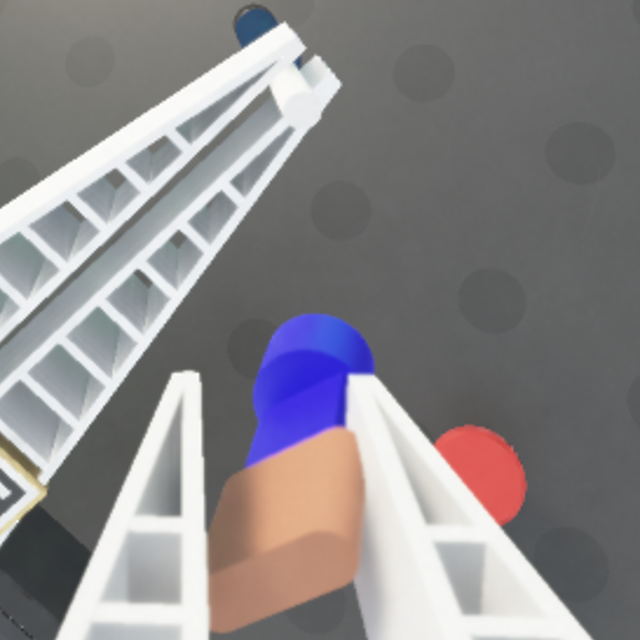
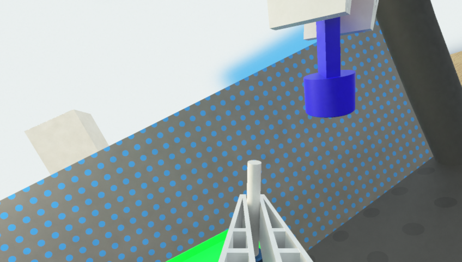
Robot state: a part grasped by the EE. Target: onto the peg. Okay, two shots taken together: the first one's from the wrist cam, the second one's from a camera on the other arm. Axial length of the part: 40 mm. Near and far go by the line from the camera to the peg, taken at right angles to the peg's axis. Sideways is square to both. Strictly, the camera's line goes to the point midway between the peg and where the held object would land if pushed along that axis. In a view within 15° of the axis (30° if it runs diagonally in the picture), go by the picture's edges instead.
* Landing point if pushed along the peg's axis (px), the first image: (299, 291)
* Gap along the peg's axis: 22 mm
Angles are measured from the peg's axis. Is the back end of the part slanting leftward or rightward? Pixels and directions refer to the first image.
It slants leftward.
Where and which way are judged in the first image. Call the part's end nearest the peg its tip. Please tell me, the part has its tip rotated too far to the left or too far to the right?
Too far to the right.
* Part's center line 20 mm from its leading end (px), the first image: (300, 450)
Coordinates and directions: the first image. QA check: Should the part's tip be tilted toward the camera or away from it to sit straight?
The tip should be tilted 5.9° toward the camera.
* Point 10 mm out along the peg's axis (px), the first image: (311, 127)
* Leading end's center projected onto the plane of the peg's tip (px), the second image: (323, 182)
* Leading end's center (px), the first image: (320, 363)
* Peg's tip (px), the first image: (302, 110)
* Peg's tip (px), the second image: (254, 162)
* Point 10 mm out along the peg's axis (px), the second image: (255, 137)
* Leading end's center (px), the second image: (329, 110)
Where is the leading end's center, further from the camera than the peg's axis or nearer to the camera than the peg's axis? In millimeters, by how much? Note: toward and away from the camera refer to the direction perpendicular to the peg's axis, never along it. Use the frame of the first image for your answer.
25 mm further
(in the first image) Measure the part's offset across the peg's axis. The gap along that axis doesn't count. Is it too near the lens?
No
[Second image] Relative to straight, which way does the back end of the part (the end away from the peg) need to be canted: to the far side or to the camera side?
Far side
